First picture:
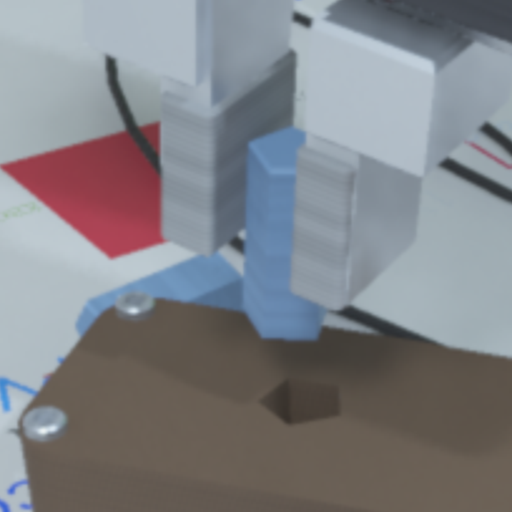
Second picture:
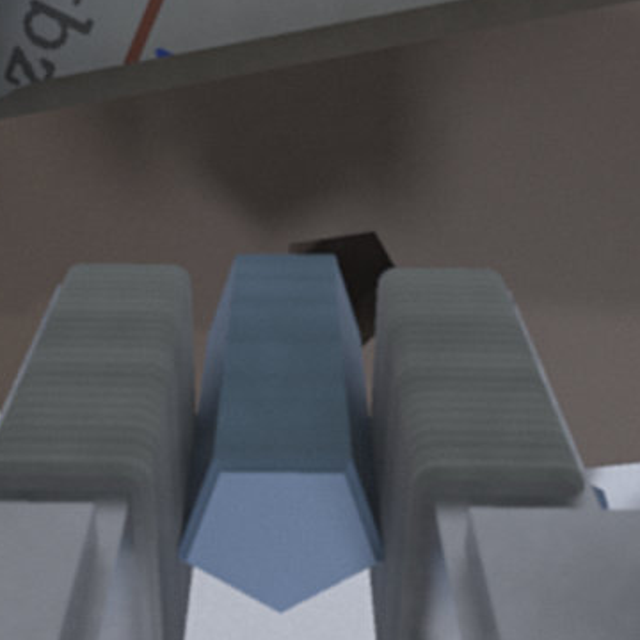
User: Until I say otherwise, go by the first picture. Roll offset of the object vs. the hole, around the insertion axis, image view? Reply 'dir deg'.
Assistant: cw 13
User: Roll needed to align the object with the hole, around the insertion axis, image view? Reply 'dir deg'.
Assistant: ccw 13
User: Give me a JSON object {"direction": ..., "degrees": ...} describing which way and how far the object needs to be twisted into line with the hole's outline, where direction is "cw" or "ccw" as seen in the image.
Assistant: {"direction": "ccw", "degrees": 13}
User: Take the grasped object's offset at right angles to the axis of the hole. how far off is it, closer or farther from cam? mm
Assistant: farther, 5.4 mm
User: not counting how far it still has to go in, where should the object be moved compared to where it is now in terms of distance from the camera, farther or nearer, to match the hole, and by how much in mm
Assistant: nearer, 5.4 mm
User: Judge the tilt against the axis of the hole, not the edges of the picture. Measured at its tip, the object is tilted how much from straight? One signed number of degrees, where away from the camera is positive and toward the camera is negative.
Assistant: +5°
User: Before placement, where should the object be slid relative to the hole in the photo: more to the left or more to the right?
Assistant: It should be slid more to the right.
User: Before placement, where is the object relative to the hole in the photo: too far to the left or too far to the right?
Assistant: It's too far to the left.
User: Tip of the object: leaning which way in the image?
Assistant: Left
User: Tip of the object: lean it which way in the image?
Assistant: Right
